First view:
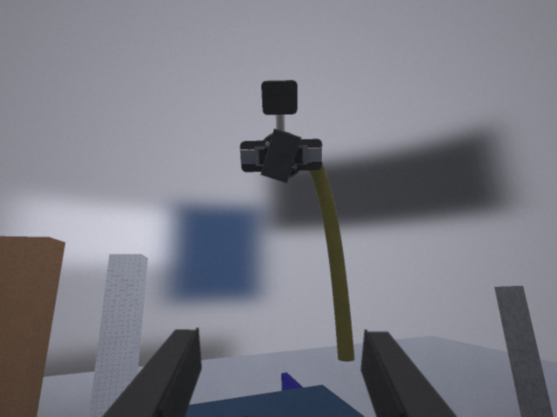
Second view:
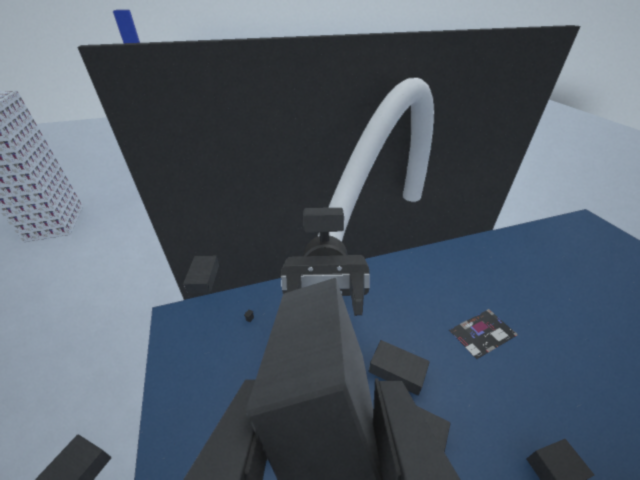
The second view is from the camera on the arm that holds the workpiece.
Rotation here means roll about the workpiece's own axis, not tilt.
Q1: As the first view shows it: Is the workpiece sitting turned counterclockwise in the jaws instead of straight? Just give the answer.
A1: no

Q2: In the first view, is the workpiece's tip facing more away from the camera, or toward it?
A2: toward
